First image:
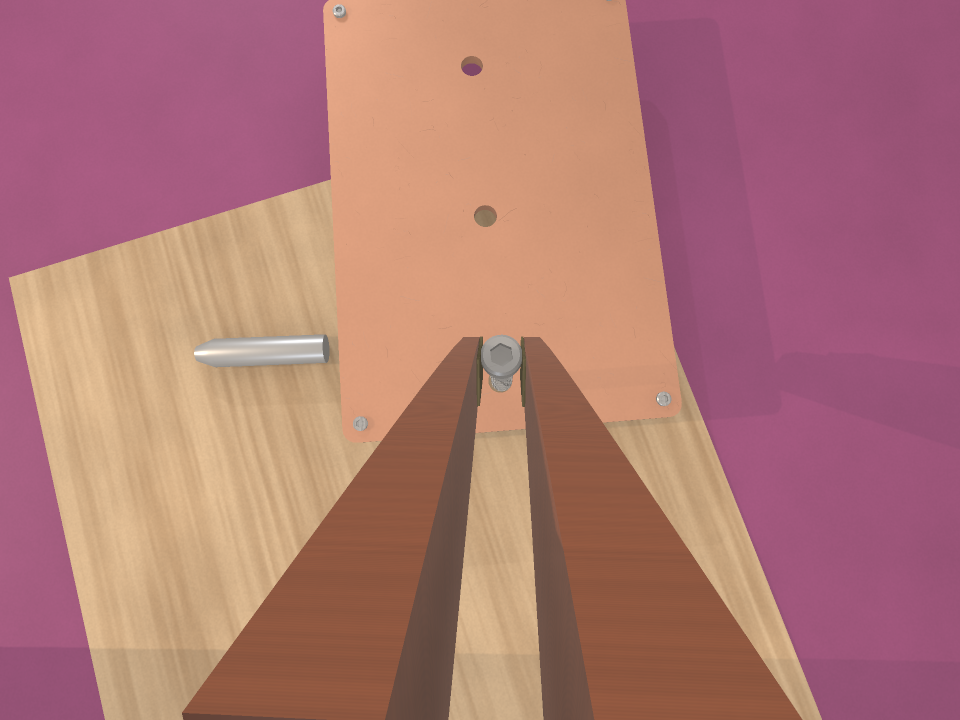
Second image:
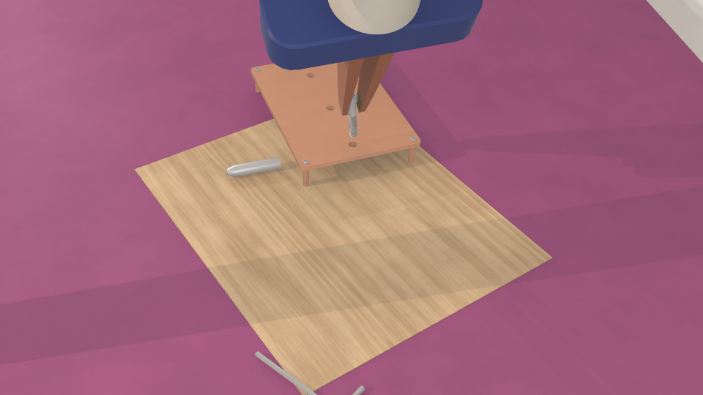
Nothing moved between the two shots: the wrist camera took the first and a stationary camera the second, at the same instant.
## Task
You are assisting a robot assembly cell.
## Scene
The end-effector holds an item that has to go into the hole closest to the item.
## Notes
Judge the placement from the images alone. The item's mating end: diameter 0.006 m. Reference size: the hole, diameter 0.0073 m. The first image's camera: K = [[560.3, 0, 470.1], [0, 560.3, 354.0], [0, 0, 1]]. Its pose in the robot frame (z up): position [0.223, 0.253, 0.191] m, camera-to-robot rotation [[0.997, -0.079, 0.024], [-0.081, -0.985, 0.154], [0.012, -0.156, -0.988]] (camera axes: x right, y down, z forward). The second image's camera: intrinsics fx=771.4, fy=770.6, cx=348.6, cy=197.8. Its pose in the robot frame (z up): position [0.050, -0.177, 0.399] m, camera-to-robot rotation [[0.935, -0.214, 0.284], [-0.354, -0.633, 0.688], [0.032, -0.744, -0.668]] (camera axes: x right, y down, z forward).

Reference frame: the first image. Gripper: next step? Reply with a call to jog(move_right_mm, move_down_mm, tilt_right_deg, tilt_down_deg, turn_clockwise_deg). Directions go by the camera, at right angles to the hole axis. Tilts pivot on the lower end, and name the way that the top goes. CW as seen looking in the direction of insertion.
jog(0.3, -1.3, 4, 3, 0)
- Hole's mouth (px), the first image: (500, 380)
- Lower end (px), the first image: (501, 381)
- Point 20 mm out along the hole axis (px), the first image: (505, 372)
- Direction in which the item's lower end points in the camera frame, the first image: [0.06, 0.21, 0.98]
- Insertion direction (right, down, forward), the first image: [-0.01, 0.16, 0.99]
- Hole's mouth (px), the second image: (352, 144)
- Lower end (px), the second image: (353, 135)
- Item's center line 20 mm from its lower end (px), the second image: (352, 113)
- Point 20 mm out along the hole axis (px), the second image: (353, 124)
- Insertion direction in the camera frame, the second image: [-0.03, 0.74, 0.67]
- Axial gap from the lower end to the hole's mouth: 10.3 mm
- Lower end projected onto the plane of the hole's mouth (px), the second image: (353, 145)
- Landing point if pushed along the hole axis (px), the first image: (499, 385)

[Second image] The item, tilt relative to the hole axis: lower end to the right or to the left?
Right

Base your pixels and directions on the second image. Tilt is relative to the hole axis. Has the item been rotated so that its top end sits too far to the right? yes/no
no
